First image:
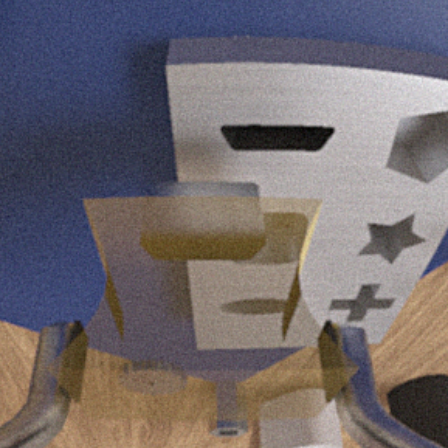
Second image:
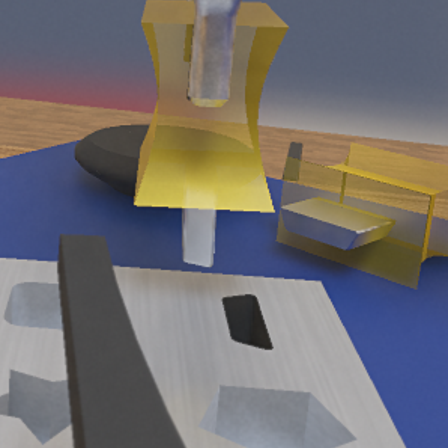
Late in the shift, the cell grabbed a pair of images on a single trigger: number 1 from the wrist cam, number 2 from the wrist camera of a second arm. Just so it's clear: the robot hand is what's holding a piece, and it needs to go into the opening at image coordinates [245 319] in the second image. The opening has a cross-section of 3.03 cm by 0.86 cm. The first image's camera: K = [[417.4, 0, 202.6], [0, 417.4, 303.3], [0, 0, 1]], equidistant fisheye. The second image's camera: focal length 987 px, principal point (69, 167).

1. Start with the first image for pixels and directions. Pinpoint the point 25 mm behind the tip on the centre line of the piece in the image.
(202, 267)
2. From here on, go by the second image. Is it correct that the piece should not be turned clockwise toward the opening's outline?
Yes
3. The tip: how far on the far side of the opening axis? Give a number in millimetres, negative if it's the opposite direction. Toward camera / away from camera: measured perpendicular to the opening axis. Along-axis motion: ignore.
19
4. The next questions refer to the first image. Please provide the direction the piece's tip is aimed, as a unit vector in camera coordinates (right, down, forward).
[0.00, -0.85, 0.52]
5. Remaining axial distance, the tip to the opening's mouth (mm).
9 mm
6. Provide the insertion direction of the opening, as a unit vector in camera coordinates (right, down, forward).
[0.00, -0.83, 0.55]
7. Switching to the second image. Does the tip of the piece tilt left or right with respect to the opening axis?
Right
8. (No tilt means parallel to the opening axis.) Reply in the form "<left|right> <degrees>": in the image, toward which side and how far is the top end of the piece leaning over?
left 2
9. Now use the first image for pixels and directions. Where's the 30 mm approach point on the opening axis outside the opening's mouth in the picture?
(295, 217)
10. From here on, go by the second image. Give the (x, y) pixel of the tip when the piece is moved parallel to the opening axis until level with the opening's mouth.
(192, 282)
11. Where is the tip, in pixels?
(196, 246)
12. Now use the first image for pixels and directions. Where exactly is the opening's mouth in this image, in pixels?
(278, 138)
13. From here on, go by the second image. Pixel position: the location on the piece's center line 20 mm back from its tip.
(200, 166)
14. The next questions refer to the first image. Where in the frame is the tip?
(202, 190)
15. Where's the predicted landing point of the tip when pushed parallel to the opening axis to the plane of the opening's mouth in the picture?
(202, 169)
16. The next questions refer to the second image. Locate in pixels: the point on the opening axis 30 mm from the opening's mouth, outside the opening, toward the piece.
(259, 189)
